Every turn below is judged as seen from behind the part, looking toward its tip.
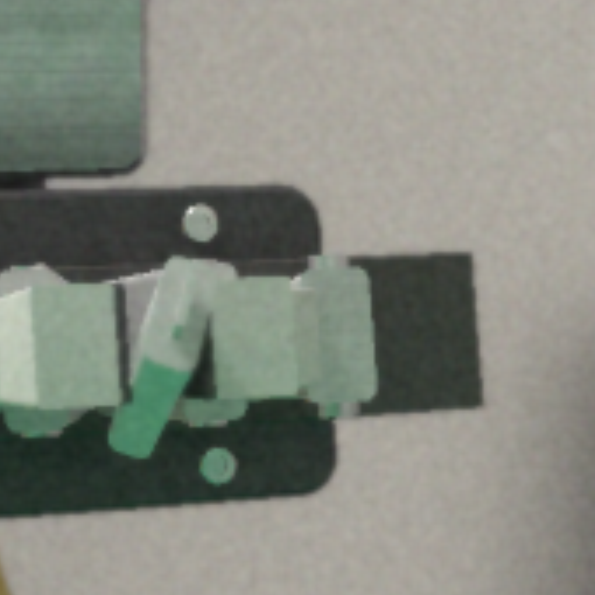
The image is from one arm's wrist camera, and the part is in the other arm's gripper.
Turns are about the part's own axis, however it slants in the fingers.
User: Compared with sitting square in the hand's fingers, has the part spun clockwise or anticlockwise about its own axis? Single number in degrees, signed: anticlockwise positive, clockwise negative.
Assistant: 21
